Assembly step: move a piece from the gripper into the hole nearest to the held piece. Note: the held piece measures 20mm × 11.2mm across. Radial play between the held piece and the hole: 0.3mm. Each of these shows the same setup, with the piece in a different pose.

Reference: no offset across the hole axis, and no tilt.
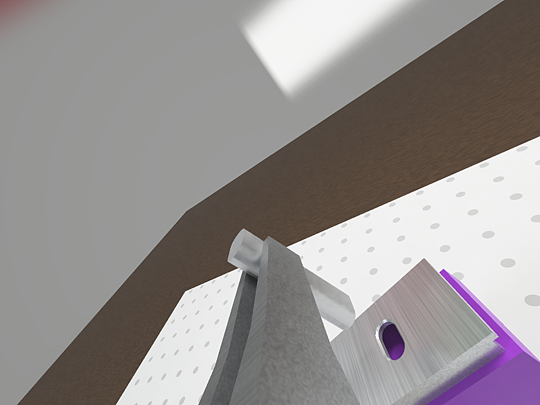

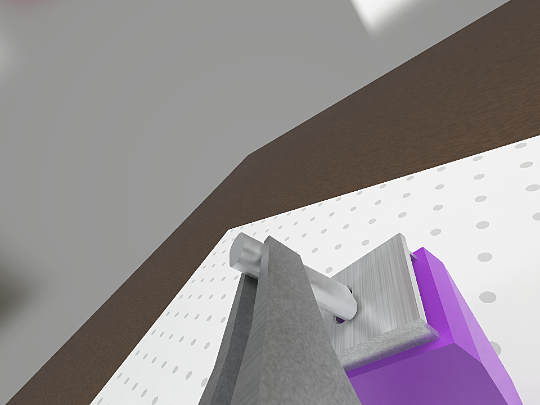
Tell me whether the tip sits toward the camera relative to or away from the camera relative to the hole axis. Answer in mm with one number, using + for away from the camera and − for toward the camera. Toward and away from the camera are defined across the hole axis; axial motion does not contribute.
-5.3
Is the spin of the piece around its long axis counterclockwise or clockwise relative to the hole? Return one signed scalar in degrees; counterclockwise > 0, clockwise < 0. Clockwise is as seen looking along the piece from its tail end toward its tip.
21
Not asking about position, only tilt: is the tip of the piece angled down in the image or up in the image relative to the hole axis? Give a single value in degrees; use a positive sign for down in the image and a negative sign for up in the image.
-8
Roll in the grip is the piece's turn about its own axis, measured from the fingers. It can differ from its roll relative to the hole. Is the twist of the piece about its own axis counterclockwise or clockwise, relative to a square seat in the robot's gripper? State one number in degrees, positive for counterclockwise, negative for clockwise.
5
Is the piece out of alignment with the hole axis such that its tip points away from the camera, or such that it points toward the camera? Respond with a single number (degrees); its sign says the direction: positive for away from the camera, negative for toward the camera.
8
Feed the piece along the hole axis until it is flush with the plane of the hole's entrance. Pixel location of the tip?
(348, 305)

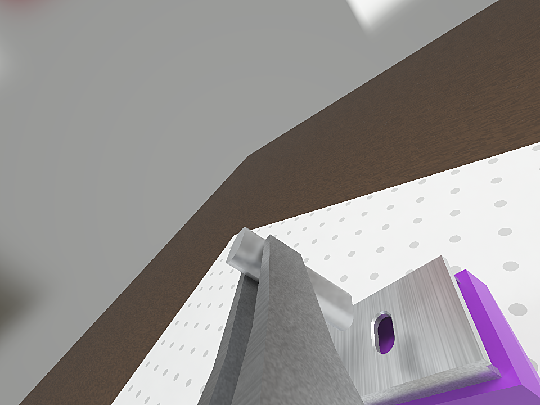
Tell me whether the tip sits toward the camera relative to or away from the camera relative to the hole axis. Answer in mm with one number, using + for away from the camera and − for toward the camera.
2.3
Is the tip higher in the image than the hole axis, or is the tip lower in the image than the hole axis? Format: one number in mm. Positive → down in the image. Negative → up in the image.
2.0
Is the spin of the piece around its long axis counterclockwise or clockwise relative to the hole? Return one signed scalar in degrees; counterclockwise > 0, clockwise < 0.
1
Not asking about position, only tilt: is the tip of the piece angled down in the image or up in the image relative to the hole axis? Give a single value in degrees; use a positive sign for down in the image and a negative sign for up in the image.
-2
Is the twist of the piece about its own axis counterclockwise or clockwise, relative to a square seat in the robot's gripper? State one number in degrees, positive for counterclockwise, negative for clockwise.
-15
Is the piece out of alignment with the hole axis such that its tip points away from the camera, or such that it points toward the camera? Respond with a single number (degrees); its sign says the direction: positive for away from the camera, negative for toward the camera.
4
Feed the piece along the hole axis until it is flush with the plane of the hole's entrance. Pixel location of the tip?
(377, 333)

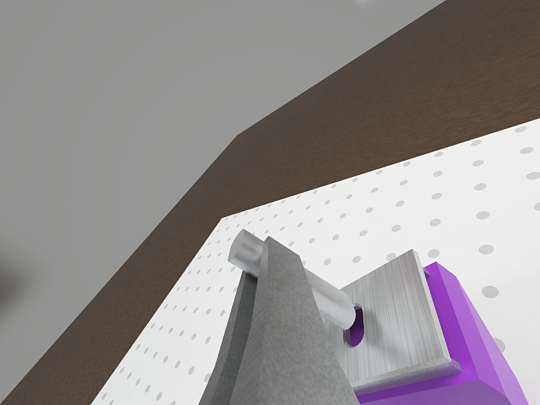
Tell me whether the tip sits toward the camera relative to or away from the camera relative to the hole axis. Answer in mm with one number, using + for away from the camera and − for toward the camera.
-1.4
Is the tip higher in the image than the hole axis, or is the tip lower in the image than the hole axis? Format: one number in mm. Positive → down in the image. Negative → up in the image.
-3.3
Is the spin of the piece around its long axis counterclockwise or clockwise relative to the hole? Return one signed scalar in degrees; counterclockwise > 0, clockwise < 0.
20
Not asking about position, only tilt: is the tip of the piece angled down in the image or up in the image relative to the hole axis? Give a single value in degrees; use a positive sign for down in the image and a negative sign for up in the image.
0
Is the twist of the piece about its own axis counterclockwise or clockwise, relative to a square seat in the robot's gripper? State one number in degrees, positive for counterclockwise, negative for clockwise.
1
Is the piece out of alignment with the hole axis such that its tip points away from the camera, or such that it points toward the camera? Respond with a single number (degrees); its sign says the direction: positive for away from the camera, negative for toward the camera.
0
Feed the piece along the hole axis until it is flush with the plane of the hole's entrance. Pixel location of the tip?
(357, 319)

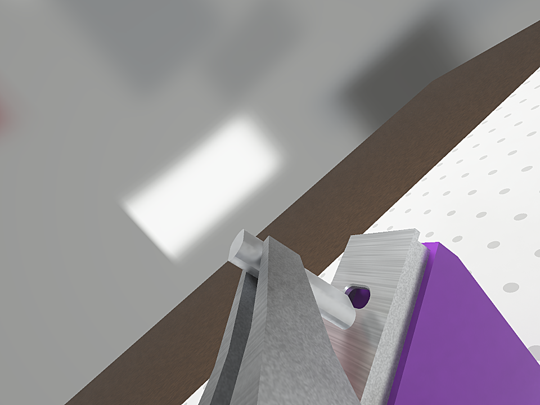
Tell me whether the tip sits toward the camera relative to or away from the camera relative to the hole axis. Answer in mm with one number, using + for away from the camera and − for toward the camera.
-11.0
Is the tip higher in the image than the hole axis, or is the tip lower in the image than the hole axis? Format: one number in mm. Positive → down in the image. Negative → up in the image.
9.3
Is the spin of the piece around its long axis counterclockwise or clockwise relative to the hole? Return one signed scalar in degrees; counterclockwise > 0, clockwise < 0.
-35
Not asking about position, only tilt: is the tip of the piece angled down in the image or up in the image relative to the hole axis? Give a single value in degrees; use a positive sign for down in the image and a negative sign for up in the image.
0
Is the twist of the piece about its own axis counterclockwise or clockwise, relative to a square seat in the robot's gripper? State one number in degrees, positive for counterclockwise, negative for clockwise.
4
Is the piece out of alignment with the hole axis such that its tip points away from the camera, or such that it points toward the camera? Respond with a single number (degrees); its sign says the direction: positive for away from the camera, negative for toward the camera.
0
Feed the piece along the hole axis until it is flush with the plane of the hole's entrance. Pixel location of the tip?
(358, 319)

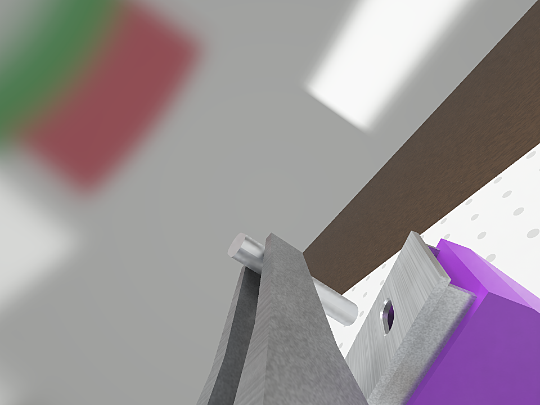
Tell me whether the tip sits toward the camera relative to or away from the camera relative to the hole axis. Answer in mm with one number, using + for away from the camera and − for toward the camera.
-8.8
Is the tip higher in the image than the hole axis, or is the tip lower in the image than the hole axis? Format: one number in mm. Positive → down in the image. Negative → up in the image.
6.0
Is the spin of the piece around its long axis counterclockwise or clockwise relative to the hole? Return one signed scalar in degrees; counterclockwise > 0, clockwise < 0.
29
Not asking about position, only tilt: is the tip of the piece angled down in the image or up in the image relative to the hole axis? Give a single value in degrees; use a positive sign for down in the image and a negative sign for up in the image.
8
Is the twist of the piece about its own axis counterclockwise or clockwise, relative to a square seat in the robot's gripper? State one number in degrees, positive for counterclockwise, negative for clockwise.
29
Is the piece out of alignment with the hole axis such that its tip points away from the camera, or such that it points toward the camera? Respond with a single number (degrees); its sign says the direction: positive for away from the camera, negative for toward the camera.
25
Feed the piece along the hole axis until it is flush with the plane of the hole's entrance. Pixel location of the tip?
(389, 330)

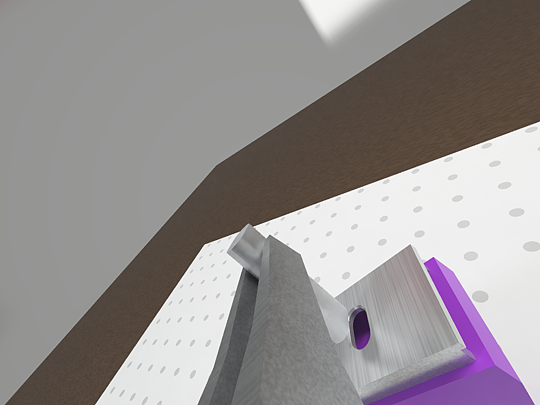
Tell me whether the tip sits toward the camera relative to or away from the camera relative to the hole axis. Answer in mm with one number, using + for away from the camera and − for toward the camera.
0.7
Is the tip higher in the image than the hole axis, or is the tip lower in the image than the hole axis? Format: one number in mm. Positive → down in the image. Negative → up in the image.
3.4
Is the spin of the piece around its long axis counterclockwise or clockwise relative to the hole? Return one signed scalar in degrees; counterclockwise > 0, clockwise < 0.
5
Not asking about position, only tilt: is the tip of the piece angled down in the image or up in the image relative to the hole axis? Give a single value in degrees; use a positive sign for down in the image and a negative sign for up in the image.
9
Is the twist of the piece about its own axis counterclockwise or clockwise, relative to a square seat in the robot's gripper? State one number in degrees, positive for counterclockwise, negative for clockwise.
-6
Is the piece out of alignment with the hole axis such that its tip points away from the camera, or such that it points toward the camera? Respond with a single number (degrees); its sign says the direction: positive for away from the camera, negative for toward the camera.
-4
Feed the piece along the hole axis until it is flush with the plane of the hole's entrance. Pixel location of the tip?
(353, 332)

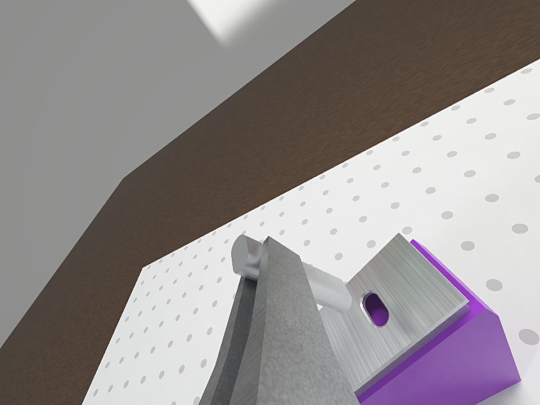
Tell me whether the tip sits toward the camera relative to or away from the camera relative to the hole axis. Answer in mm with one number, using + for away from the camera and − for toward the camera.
-0.1
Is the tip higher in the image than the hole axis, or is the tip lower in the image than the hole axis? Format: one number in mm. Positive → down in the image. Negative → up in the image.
0.2
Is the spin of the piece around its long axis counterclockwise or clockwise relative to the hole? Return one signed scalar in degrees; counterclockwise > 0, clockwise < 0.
0
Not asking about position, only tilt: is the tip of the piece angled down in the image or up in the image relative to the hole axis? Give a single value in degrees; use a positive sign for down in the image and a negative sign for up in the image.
0
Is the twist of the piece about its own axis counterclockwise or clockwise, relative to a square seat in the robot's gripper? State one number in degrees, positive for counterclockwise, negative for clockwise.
0
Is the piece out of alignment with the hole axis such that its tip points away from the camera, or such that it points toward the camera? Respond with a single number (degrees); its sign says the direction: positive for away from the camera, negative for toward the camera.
0
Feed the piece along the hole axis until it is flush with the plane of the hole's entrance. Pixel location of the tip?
(373, 308)
